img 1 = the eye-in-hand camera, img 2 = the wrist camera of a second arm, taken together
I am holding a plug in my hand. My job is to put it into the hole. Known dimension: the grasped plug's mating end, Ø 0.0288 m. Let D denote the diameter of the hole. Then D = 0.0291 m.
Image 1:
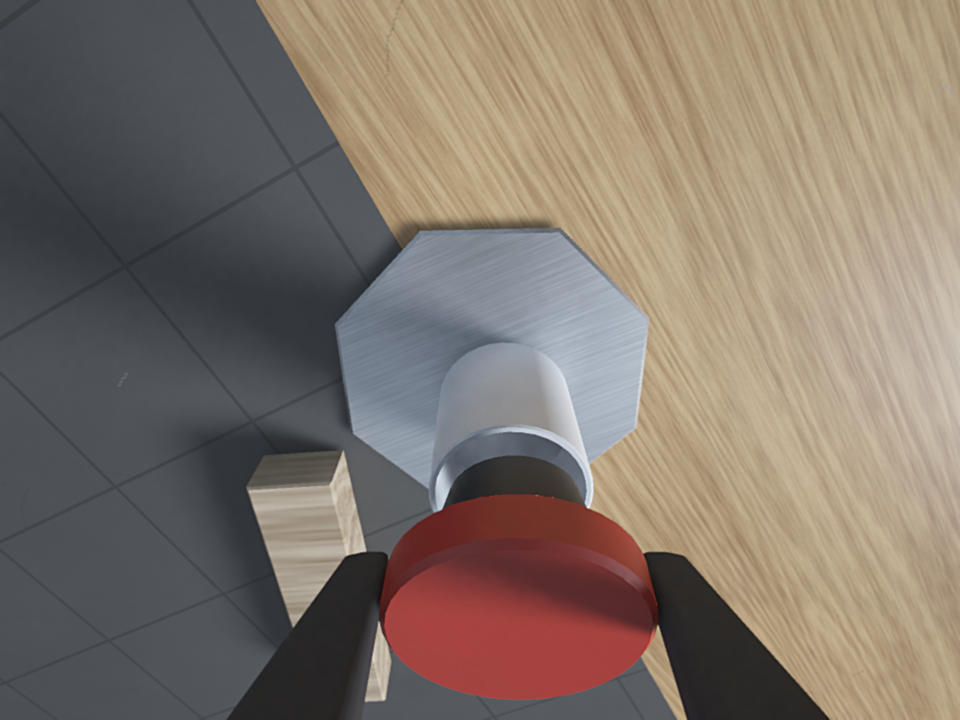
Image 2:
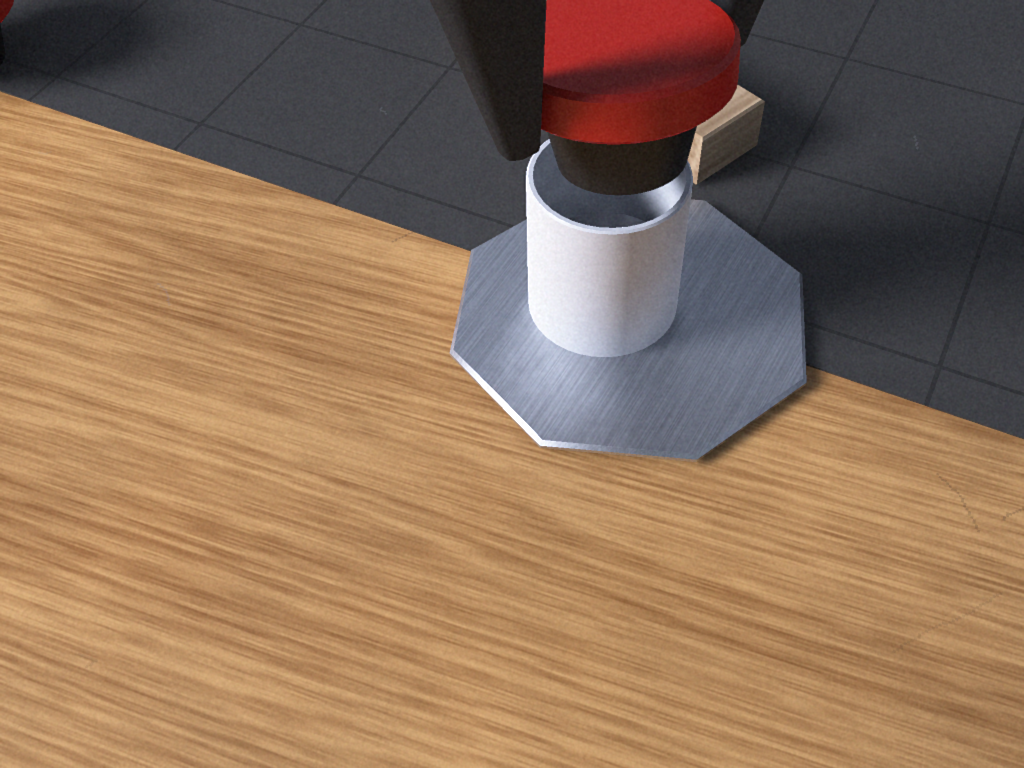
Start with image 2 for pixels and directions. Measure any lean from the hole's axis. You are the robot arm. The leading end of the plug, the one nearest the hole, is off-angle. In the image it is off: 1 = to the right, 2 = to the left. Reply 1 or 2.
1
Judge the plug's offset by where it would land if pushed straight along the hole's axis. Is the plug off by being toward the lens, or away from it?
Toward the lens, 3 mm.
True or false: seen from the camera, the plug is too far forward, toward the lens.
True
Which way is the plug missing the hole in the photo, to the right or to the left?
It's missing it to the right.
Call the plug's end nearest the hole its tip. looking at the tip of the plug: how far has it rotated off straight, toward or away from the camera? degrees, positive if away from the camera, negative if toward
-7°
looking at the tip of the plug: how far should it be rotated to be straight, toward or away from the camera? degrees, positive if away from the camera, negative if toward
+7°
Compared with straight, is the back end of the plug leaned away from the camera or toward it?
Away from the camera
